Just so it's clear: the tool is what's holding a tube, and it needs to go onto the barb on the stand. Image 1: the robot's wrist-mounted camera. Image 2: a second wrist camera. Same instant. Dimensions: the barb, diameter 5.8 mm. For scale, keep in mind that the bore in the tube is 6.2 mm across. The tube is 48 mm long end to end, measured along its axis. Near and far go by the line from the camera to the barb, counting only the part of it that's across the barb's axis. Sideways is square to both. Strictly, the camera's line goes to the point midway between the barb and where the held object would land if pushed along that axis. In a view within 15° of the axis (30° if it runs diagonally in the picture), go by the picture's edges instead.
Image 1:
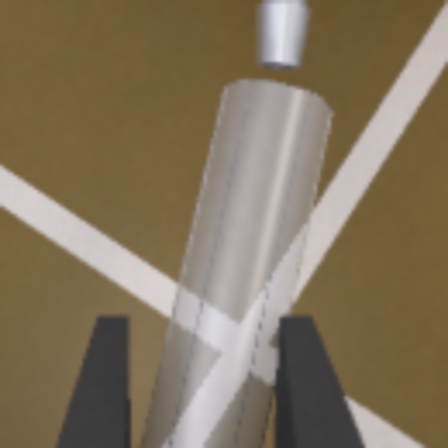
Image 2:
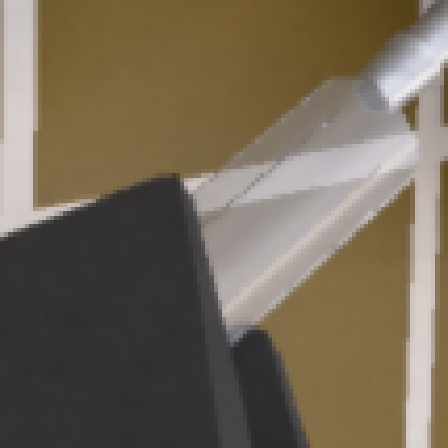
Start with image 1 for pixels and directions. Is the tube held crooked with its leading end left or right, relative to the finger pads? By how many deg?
13.2 degrees right
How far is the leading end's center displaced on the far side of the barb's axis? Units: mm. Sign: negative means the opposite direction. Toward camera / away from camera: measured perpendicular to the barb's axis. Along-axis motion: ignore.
-3.2
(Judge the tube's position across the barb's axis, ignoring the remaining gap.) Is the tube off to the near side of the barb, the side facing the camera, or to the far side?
near
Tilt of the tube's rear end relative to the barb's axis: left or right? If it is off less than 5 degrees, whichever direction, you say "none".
left
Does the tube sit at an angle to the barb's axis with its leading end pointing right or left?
right
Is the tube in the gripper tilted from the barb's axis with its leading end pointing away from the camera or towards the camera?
away
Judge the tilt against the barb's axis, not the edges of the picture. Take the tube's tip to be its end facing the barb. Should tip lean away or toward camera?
toward
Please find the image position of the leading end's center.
(278, 99)
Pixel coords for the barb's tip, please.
(278, 66)
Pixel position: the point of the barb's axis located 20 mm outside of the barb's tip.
(261, 257)
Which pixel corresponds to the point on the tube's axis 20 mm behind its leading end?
(237, 287)
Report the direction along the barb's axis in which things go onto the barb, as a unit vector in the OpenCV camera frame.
[0.10, -0.97, 0.21]
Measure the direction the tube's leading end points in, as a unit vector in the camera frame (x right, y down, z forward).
[0.23, -0.91, 0.35]
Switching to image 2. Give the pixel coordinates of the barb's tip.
(371, 97)
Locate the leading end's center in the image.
(366, 132)
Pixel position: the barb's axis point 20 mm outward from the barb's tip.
(219, 230)
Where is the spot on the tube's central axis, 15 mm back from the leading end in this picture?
(264, 221)
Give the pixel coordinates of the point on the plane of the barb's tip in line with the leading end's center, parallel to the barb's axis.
(396, 106)
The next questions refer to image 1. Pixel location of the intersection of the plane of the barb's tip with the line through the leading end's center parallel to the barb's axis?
(282, 61)
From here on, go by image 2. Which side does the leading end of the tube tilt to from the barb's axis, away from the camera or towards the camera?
away
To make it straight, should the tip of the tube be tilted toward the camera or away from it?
The tip should be tilted 11.2° toward the camera.
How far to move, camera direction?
2.4 mm away from the camera.
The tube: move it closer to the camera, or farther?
Farther
